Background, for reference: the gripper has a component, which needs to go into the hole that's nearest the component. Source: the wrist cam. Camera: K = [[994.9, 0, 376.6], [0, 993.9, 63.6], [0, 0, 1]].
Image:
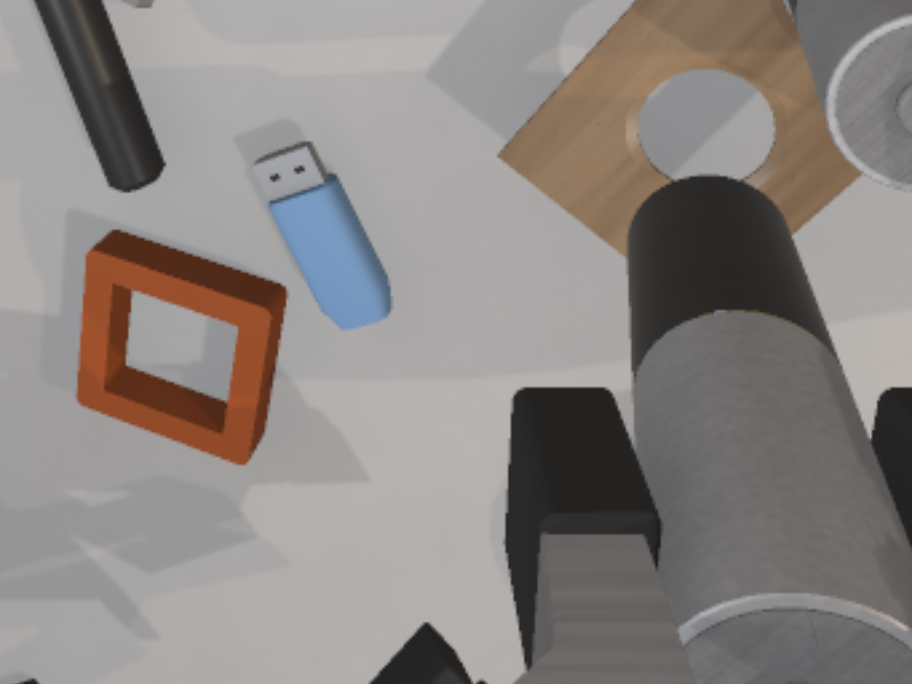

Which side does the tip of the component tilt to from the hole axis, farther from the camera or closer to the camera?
Farther
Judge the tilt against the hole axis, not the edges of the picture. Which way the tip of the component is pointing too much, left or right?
It points too much to the left.
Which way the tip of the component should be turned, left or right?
It should be turned to the right.
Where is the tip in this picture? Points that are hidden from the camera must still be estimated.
(707,245)
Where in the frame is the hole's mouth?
(705,132)
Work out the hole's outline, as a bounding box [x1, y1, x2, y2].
[637, 70, 775, 191]
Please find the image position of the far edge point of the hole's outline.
(706,191)
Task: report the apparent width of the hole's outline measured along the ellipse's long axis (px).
138 px
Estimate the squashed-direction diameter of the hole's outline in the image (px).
120 px
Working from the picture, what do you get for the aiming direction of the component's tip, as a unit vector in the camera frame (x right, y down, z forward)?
[0.21, -0.29, 0.93]
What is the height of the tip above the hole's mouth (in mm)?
38.8 mm
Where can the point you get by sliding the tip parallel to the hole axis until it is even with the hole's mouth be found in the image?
(704,133)
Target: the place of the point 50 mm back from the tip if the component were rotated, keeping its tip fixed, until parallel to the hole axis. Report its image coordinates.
(714,523)
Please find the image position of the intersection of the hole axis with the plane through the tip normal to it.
(708,245)
